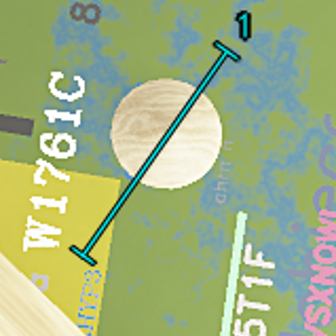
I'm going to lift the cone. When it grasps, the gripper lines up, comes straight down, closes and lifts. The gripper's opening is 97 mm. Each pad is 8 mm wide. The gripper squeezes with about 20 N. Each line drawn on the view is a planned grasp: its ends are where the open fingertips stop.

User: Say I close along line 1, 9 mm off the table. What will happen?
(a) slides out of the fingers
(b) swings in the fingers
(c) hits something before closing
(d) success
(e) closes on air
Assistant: a
